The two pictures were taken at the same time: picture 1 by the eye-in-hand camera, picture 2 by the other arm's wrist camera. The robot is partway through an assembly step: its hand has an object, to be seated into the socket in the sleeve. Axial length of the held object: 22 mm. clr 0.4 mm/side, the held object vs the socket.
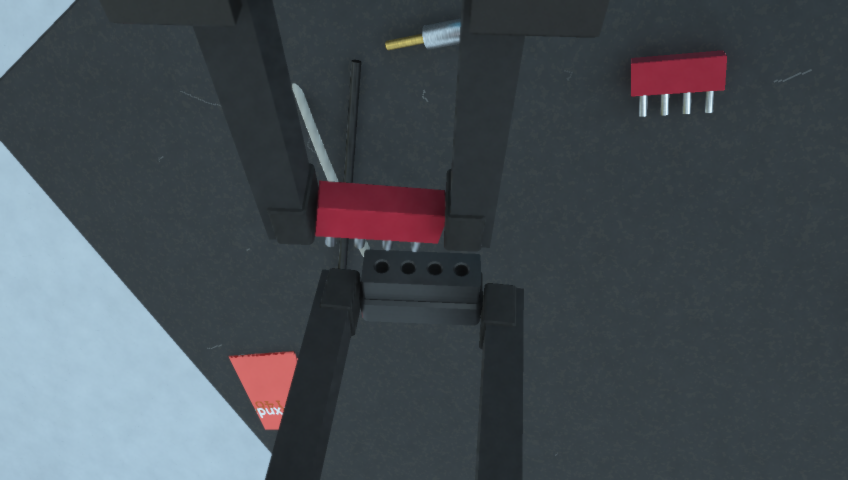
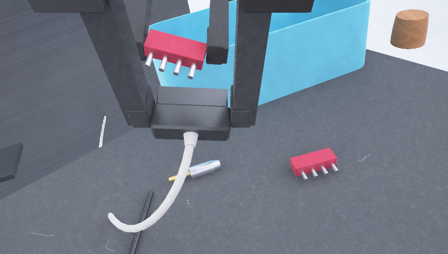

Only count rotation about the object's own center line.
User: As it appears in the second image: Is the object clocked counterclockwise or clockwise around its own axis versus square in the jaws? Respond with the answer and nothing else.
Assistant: clockwise
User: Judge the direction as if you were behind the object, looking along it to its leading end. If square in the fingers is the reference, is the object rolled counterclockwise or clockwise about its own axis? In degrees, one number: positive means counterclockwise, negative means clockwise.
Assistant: 6
